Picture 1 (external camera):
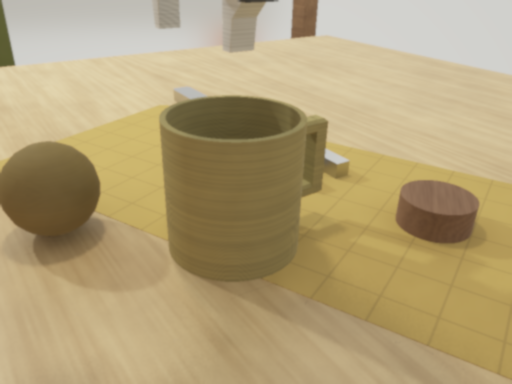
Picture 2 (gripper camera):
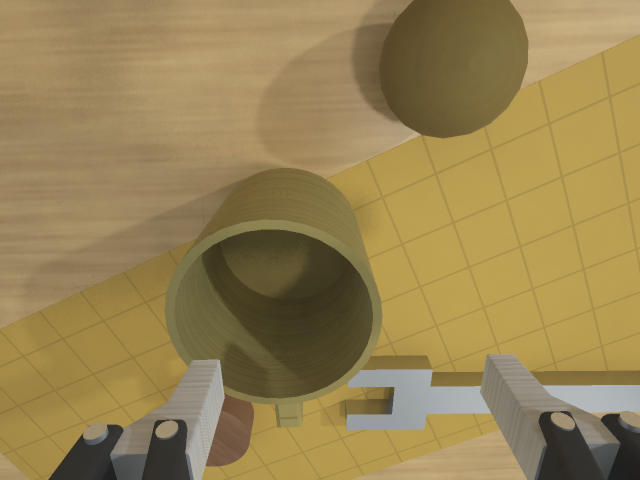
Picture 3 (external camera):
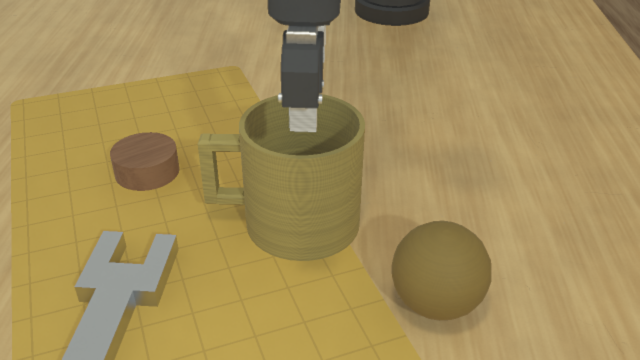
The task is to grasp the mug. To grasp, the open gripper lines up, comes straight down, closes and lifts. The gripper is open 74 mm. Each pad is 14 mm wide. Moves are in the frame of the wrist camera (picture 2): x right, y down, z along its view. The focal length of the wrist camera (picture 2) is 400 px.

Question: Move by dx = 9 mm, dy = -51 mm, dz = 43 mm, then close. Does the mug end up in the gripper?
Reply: No

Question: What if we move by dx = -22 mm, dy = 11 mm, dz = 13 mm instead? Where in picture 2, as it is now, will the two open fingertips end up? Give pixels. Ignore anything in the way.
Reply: (162, 399) and (397, 394)

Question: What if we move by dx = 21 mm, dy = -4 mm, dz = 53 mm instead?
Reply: (304, 324) and (481, 321)

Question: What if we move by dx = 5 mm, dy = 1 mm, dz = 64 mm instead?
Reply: (268, 332) and (435, 328)

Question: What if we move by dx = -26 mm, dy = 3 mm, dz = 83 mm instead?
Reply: (210, 327) and (361, 324)
